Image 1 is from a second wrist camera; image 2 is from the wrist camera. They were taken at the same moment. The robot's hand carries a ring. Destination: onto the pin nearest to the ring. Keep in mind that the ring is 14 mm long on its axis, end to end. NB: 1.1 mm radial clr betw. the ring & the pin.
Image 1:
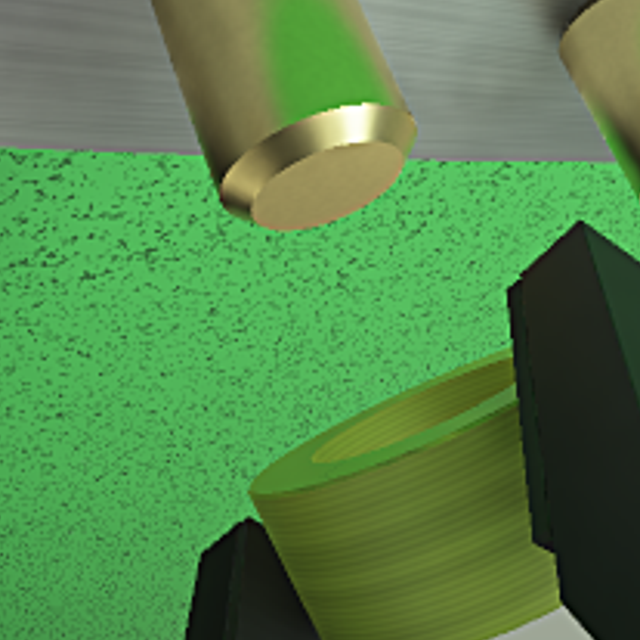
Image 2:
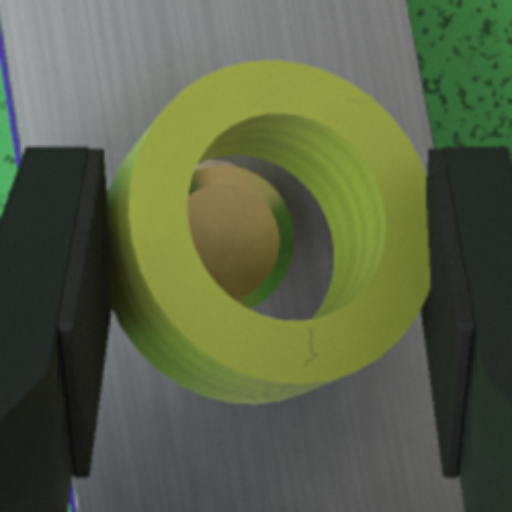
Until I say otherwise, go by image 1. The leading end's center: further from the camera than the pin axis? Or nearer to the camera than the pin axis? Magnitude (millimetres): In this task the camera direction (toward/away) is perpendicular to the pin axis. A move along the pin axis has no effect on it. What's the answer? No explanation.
Further, 1 mm

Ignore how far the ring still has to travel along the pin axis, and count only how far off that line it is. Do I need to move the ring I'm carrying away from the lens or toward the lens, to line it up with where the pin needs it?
I need to move it toward the lens.

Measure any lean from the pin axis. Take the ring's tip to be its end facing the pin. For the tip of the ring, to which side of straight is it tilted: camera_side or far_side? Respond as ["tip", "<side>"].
["tip", "camera_side"]

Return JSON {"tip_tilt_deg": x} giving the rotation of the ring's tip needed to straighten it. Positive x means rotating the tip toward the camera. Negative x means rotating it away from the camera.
{"tip_tilt_deg": -22.0}

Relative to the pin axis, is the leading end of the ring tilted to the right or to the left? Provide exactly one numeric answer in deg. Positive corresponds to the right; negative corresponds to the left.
-0.9
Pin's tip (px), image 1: (328, 188)
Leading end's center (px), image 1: (427, 406)
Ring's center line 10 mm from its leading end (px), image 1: (483, 523)
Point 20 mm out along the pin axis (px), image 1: (426, 413)
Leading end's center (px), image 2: (244, 248)
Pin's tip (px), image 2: (222, 242)
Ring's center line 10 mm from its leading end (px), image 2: (276, 223)
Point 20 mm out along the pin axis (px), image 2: (239, 261)
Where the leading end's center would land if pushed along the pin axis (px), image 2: (227, 231)
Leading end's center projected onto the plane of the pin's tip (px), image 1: (334, 193)
